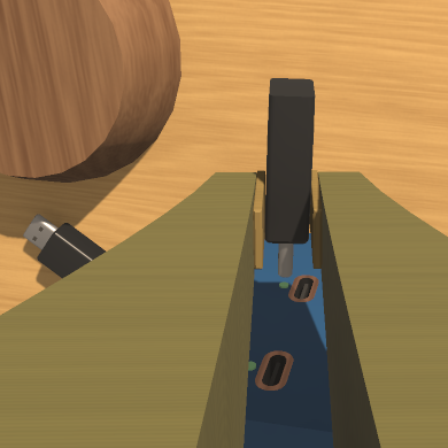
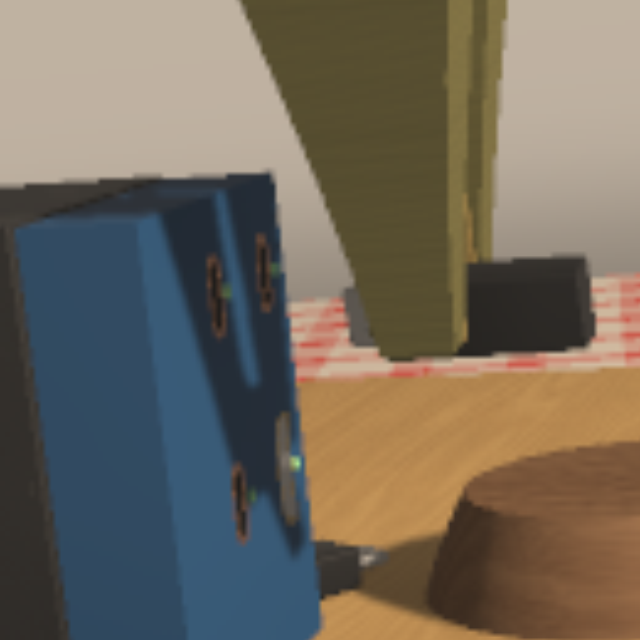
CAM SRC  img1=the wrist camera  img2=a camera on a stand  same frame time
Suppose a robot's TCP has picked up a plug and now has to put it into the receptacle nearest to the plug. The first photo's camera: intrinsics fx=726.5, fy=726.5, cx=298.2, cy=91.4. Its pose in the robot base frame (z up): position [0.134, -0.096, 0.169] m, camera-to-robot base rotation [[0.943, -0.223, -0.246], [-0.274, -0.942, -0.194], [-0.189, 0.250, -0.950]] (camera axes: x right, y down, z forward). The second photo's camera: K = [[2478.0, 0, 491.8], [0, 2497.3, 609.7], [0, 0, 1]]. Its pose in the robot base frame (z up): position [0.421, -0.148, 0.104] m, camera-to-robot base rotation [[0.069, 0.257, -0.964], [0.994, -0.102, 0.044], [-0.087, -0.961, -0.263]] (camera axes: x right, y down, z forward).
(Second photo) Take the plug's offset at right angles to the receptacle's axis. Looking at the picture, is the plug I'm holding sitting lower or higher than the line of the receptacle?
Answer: lower

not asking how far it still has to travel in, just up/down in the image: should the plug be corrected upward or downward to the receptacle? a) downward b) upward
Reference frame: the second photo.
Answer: b

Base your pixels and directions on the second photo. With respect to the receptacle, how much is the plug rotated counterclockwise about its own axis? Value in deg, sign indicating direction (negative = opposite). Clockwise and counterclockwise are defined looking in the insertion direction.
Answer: 11.8

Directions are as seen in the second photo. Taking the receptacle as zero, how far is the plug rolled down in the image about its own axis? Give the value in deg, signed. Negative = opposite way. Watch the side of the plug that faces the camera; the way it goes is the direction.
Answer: 11.8

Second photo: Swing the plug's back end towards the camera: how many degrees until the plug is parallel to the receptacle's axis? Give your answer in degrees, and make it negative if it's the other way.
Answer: -1.8

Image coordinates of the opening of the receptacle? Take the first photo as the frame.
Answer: (274, 370)

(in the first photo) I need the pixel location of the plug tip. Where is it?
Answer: (285, 265)

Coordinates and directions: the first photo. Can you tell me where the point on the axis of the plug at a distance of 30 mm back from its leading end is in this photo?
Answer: (291, 101)

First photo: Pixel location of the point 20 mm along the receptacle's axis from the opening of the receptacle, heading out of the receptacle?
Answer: (275, 267)

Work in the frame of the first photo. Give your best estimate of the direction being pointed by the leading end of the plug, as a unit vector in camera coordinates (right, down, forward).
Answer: [-0.04, 0.96, 0.28]

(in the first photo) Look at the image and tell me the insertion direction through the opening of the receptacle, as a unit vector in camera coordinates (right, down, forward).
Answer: [-0.01, 0.97, 0.26]

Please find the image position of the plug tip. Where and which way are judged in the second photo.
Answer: (348, 317)

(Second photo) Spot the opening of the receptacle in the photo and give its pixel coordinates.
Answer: (216, 296)

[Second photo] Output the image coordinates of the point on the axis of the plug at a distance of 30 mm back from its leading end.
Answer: (568, 303)

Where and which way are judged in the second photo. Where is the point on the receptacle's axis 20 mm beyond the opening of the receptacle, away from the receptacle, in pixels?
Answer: (358, 288)

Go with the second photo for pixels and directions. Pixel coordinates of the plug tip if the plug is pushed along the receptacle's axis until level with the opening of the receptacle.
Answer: (216, 324)

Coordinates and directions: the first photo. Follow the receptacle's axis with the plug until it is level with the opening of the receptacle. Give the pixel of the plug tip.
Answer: (284, 358)

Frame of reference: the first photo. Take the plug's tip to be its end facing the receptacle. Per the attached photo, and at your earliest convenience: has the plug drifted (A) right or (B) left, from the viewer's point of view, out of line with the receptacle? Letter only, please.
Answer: A

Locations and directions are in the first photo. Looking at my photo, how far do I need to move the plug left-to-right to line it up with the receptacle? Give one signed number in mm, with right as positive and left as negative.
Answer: -1.7 mm
